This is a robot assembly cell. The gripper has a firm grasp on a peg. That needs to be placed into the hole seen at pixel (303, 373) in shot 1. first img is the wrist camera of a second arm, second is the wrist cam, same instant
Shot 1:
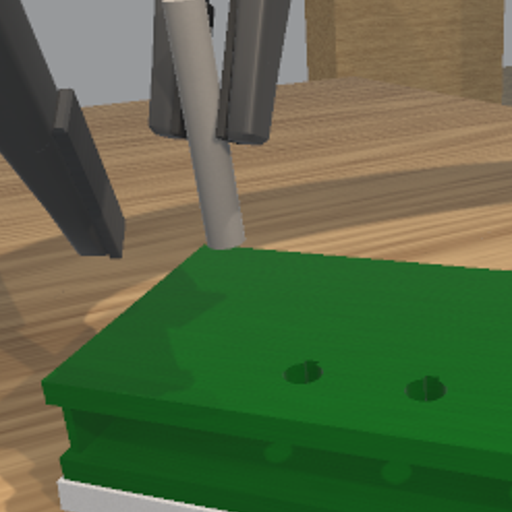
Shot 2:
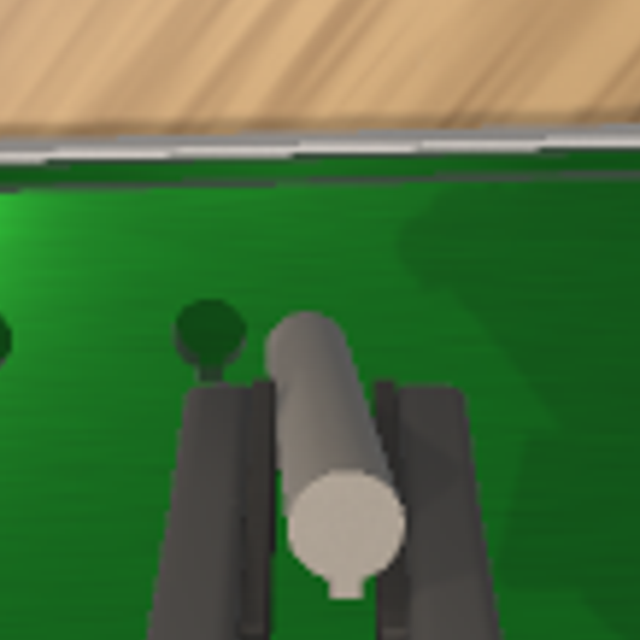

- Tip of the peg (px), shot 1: (226,241)
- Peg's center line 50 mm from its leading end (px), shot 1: (190,40)
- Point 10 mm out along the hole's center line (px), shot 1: (299,341)
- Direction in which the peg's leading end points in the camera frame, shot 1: [0.11, 0.90, 0.42]
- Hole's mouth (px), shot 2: (209,335)
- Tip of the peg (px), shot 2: (306,351)
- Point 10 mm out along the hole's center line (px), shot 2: (206,352)
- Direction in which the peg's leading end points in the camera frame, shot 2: [-0.01, -0.24, 0.97]
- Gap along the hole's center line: 41.0 mm
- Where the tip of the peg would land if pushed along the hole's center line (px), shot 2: (302,278)
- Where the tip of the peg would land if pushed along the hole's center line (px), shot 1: (244,382)
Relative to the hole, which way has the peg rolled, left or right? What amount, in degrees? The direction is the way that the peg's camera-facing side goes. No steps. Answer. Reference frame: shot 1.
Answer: Left, 1°
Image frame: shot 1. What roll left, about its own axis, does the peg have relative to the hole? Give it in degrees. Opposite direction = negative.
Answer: 1
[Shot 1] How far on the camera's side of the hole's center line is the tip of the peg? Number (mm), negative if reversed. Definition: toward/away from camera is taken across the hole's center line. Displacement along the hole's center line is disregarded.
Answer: 1.0
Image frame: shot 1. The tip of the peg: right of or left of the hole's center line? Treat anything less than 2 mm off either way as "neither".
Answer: Left
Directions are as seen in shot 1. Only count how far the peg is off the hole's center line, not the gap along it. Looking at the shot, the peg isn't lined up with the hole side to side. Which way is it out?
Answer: Left
